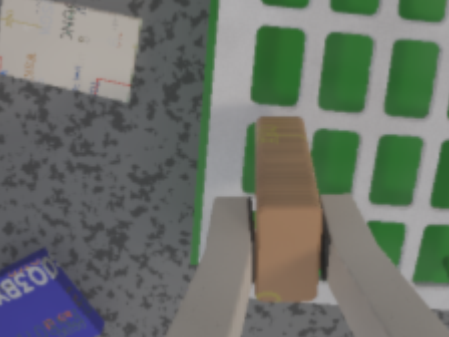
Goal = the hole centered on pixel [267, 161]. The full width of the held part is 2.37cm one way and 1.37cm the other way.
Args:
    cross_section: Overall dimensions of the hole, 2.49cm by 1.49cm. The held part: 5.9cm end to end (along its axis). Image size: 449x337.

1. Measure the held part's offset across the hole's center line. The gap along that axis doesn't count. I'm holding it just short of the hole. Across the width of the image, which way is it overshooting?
To the right.
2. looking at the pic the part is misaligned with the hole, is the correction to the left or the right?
to the left
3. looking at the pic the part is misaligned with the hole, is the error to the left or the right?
to the right
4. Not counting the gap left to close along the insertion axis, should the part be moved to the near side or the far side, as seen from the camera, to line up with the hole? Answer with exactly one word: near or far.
far
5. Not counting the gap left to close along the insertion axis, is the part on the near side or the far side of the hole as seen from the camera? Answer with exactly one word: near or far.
near
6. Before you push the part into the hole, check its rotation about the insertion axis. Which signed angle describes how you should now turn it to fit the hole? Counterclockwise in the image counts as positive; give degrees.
-5°
